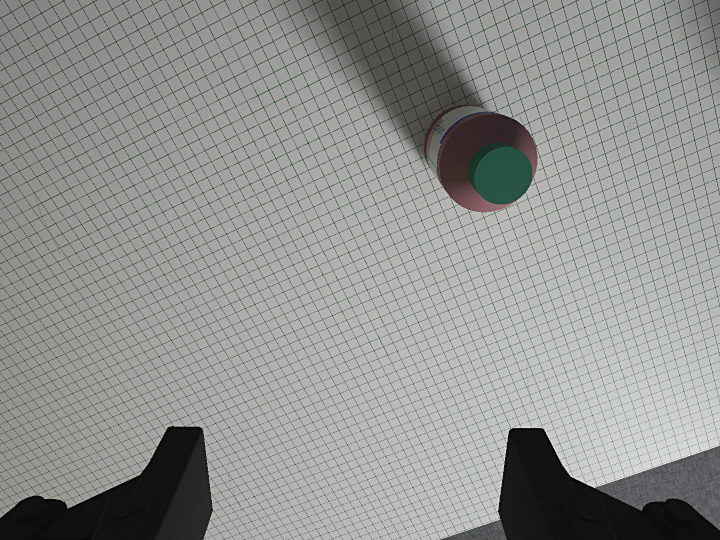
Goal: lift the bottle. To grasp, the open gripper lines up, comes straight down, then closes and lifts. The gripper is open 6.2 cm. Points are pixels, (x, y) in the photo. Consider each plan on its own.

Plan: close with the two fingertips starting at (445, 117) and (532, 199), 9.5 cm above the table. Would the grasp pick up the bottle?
Yes.

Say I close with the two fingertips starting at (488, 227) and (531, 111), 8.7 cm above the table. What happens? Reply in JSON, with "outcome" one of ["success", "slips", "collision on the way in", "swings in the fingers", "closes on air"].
{"outcome": "success"}

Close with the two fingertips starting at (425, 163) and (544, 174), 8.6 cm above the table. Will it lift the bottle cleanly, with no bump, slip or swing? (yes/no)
yes

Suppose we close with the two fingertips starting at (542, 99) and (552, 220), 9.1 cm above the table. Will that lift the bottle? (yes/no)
no

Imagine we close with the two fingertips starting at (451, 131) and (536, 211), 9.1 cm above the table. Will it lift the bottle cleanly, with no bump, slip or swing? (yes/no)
yes

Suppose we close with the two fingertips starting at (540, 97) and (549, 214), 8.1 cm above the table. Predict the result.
It slips out as the fingers close.
